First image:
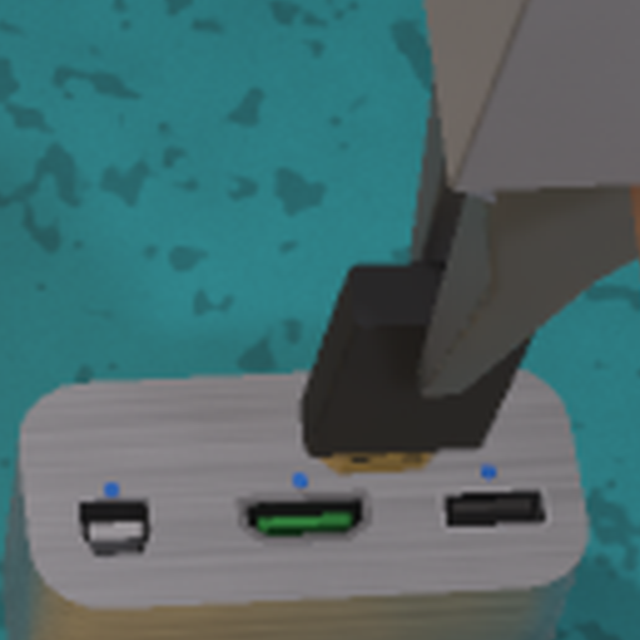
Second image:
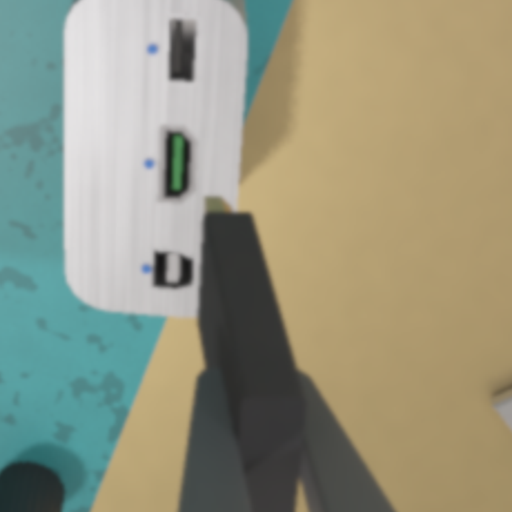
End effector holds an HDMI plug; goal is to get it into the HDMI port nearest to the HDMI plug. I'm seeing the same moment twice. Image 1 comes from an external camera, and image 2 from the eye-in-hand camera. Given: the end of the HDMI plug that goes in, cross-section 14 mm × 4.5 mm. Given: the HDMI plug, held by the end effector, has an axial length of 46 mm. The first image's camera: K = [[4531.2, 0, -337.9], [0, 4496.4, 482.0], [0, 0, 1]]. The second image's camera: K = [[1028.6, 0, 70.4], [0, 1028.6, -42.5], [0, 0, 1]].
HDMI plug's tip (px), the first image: x=378, y=455
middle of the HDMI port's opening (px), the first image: x=305, y=518
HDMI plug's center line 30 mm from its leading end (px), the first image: x=420, y=352
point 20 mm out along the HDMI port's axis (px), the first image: x=325, y=436
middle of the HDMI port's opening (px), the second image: x=177, y=165
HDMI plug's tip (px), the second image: x=216, y=232
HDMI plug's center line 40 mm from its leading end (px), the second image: x=259, y=426
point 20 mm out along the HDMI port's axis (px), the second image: x=173, y=228
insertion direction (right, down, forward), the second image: [0.13, -0.34, 0.93]
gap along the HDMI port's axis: 27 mm
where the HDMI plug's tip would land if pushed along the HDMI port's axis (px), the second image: x=215, y=146
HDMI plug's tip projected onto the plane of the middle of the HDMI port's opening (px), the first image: x=348, y=564
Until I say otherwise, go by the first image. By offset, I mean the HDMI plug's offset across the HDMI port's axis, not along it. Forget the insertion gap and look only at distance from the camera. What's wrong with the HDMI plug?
Too close to the camera.
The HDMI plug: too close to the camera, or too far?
Too close
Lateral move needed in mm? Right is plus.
-7 mm
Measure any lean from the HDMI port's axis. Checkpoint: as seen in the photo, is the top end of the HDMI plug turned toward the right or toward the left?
right
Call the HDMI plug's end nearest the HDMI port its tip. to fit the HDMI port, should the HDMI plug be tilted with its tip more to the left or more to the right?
right
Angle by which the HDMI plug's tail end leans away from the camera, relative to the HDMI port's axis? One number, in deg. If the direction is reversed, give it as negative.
-7
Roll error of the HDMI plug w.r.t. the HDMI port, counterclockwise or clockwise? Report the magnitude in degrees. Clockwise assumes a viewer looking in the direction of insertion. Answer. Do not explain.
0 deg
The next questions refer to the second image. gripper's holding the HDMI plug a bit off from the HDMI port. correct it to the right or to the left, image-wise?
to the left
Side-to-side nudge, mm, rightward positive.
-7 mm
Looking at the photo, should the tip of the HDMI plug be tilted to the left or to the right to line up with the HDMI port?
To the right.
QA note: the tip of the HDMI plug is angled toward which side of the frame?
Left
